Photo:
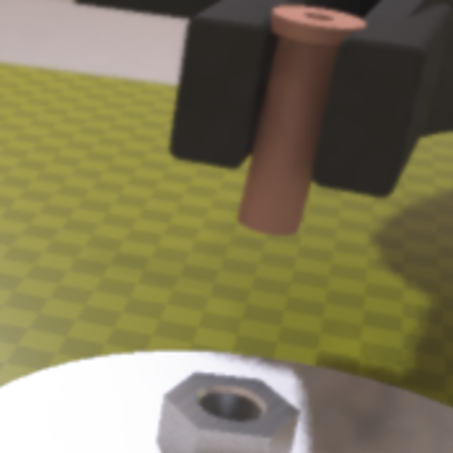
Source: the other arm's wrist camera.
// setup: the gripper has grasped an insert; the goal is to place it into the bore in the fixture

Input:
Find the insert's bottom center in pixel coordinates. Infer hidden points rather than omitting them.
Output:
[267, 223]
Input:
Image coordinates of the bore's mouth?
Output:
[230, 402]
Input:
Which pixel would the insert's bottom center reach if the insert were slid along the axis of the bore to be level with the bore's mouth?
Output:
[236, 388]
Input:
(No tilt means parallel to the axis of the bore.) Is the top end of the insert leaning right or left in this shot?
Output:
Right.
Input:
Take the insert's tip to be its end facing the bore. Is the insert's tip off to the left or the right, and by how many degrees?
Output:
The left, 3°
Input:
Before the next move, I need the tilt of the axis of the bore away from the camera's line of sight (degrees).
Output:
61
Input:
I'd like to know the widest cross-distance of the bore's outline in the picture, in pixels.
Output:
63
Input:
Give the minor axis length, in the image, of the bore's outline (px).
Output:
29
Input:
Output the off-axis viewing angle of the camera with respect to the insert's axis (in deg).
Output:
70
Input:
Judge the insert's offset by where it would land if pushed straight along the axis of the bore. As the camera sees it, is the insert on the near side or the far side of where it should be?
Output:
the far side
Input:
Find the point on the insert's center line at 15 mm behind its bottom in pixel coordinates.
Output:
[295, 109]
